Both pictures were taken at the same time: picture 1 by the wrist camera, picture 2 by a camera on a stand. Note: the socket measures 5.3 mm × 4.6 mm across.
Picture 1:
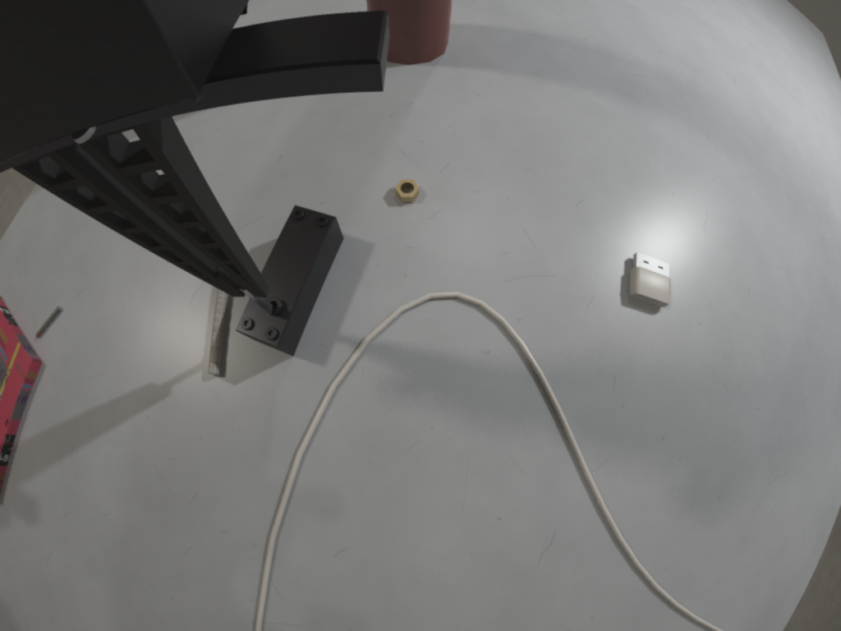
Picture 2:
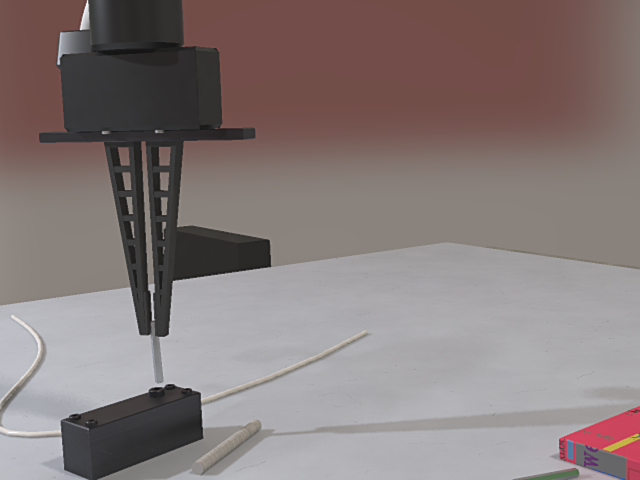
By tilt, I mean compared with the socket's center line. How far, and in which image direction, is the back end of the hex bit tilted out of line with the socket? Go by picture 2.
2° to the left
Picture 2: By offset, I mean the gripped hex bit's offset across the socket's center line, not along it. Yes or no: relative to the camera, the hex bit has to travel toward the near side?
Yes
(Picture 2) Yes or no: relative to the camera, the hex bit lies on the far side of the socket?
Yes
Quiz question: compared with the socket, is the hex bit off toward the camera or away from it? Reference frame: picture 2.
Away from it
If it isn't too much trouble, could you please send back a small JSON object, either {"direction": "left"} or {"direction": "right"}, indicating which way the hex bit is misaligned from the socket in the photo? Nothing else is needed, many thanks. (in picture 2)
{"direction": "right"}
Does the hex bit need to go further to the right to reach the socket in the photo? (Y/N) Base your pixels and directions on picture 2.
N
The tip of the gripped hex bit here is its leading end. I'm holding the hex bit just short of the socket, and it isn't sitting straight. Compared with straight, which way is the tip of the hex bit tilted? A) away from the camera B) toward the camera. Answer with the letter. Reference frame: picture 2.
B
